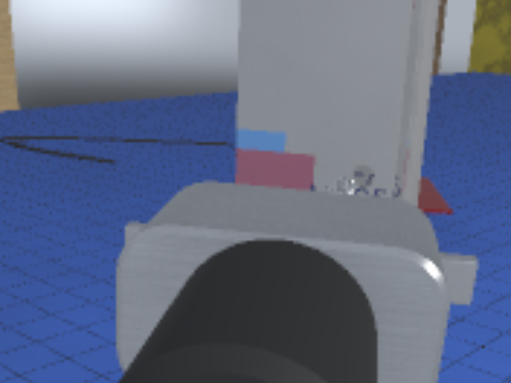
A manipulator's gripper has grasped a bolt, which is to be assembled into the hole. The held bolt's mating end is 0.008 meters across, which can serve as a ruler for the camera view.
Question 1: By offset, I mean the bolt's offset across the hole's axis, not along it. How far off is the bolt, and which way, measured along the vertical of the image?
2.6 mm toward the top
